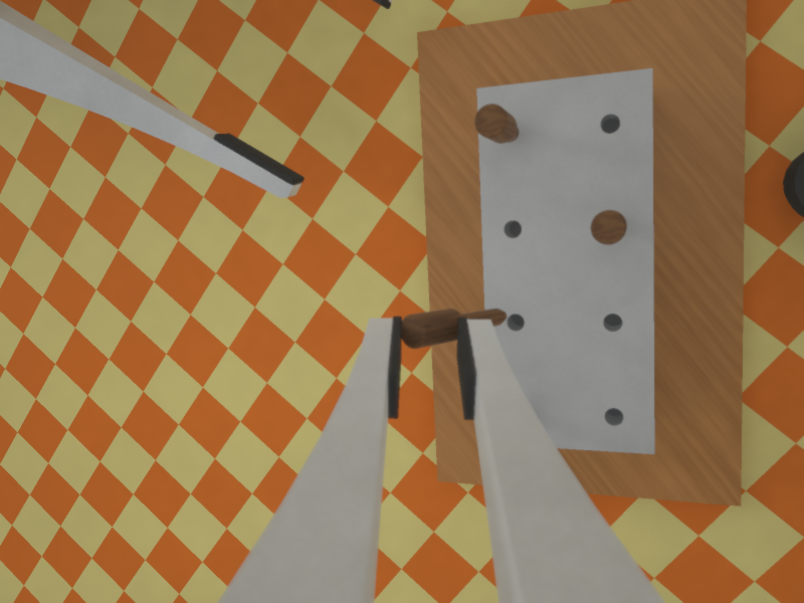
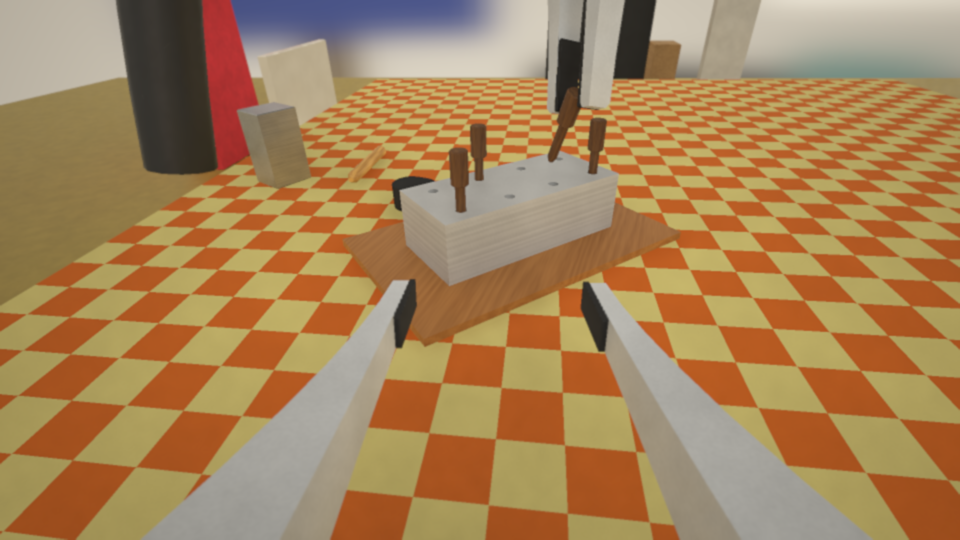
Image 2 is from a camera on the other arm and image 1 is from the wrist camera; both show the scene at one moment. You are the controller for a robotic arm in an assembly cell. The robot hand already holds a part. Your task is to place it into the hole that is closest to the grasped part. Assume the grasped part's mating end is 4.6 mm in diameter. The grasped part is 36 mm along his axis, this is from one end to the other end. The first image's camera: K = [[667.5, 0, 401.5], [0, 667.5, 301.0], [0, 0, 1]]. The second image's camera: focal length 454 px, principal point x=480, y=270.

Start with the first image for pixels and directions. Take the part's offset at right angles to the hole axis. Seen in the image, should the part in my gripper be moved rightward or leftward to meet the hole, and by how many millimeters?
Rightward, 1.4 mm
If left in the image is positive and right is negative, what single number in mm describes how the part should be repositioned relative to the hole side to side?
-1.4 mm
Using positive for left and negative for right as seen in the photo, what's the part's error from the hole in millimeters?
+1.4 mm
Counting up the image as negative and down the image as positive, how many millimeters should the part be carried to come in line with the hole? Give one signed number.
+3.7 mm
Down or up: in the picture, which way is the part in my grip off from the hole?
up
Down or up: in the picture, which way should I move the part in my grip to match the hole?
down
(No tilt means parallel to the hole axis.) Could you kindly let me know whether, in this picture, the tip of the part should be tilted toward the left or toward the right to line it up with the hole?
The tip should be tilted toward the left.
